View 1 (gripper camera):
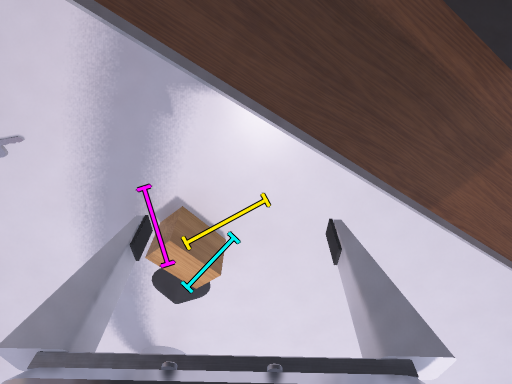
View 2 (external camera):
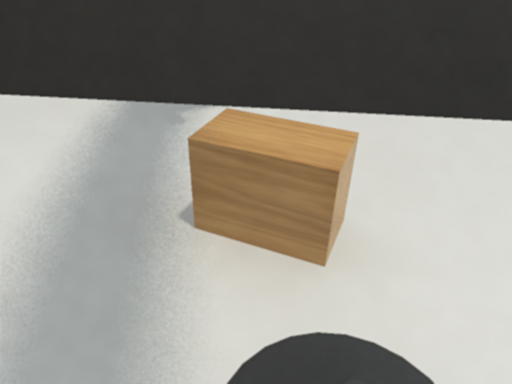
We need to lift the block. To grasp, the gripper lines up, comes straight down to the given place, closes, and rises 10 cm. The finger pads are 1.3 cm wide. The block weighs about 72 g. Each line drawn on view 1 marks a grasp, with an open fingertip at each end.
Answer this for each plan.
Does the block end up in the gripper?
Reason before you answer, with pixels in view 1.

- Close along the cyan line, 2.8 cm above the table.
Open fingertips: (187, 287) and (233, 237)
Way in: clear.
The fingers overlap it by 2.0 cm from their tips.
Width at the pads: 3.9 cm
Once gripped, the pads press on it about 10° from head-on.
Weight: about 72 g
Center of mass: (189, 247), 2.9 cm horizontally from the middle of where it's gripped
The pads can hold that.
Answer: Yes
